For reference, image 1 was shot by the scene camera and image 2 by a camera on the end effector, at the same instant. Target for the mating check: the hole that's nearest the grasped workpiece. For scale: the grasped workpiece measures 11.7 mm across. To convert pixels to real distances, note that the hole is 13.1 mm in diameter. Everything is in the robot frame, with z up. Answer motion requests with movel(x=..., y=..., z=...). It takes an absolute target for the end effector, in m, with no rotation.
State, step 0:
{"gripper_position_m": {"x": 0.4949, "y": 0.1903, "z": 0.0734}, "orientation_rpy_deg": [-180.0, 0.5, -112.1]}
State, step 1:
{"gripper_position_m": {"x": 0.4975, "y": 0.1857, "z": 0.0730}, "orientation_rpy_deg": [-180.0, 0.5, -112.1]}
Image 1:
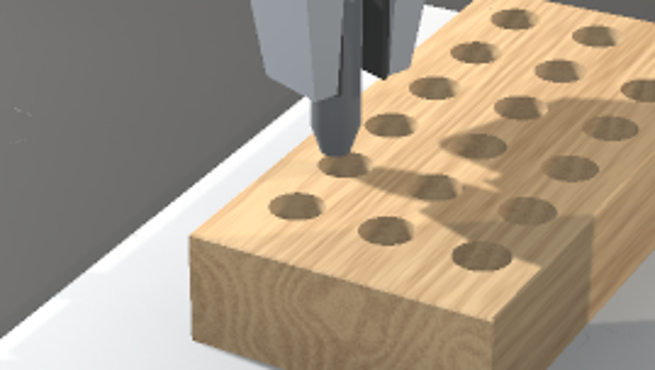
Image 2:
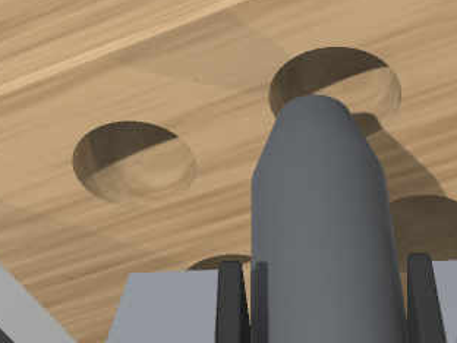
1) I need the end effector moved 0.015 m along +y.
movel(x=0.4975, y=0.2007, z=0.0730)

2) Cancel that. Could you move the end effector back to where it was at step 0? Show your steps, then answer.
Now at {"x": 0.4975, "y": 0.1857, "z": 0.0730}
Move by {"x": -0.0026, "y": 0.0046, "z": 0.0004}
x: 0.4975 - 0.0026 = 0.4949
y: 0.1857 + 0.0046 = 0.1903
z: 0.0730 + 0.0004 = 0.0734
Answer: movel(x=0.4949, y=0.1903, z=0.0734)
